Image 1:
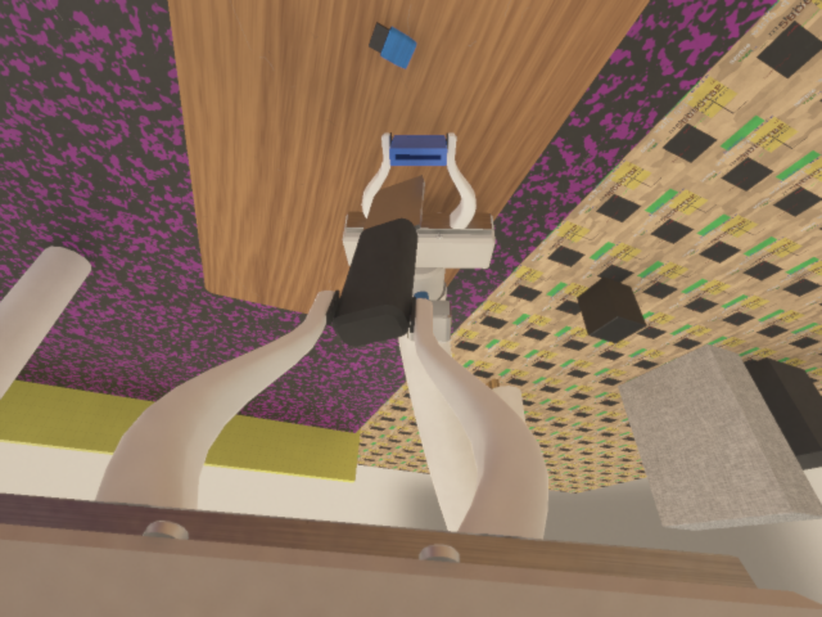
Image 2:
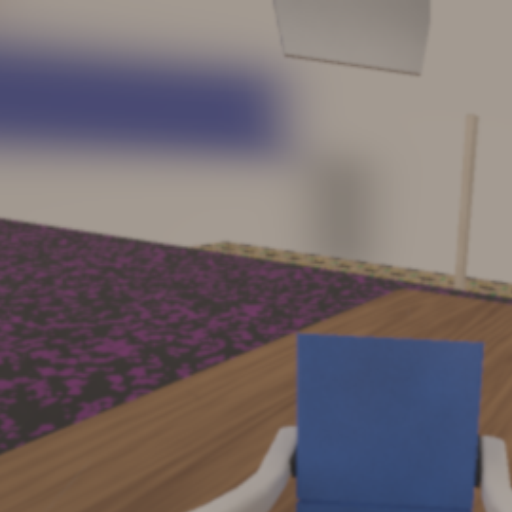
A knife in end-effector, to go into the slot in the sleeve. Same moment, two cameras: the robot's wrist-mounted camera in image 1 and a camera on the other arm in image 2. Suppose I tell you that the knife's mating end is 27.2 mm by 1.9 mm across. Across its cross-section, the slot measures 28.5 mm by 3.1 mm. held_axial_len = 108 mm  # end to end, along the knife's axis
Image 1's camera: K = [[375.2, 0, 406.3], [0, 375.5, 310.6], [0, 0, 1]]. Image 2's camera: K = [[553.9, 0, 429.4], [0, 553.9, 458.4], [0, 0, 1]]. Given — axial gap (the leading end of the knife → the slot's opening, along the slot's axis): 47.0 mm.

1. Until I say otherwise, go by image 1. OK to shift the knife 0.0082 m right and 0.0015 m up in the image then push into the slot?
Not yet. Swing the knife's rear end 6° up in the image, pivoting on its tip. Turn it 20° clockwise, as seen from its rear end. Then make that move, and push it straight in.
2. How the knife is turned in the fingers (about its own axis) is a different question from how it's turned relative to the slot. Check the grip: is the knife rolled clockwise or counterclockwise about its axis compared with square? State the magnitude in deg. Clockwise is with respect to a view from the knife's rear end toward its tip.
25° counterclockwise
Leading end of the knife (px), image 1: [400, 183]
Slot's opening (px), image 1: [418, 157]
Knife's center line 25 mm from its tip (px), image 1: [395, 205]
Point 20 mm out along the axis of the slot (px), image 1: [417, 166]
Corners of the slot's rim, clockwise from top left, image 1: [394, 154], [441, 154], [441, 159], [395, 159]
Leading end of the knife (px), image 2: [355, 65]
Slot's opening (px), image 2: [392, 338]
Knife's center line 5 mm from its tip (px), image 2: [354, 32]
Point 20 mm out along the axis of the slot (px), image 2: [396, 230]
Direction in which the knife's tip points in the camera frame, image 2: [-0.02, 0.96, 0.29]
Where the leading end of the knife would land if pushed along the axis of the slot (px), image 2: [349, 336]
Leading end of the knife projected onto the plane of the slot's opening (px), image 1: [404, 159]
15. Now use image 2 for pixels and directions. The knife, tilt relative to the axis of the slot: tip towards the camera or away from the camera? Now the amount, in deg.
6° away
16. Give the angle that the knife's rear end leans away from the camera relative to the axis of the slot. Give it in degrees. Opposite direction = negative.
-6
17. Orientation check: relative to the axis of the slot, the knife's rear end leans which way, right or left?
Left
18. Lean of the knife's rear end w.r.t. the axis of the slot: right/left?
Left
